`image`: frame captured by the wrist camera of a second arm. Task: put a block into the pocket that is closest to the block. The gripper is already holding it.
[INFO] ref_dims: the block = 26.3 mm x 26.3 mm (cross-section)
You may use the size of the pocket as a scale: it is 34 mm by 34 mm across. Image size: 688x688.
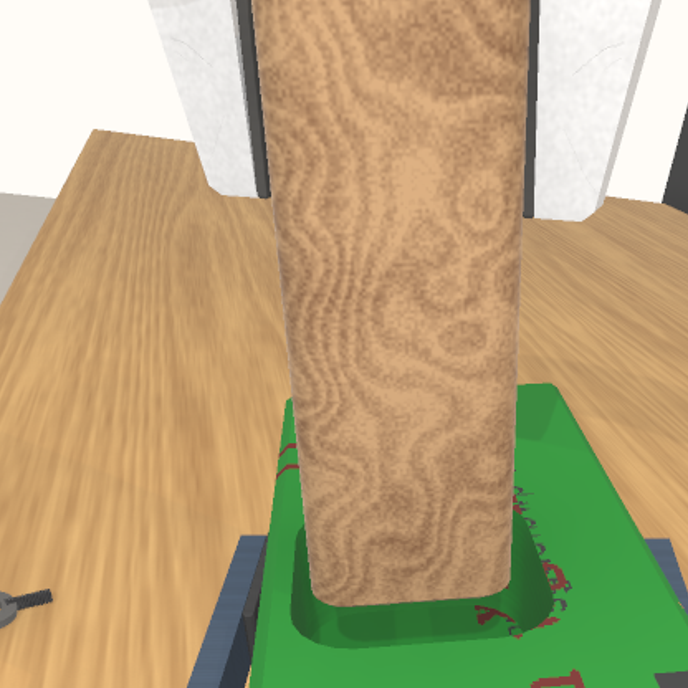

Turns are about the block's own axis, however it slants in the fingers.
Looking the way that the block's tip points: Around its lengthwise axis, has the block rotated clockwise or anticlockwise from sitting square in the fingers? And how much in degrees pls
27 degrees anticlockwise
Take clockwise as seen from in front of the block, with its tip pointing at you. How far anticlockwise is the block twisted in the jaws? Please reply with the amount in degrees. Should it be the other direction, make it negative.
-27
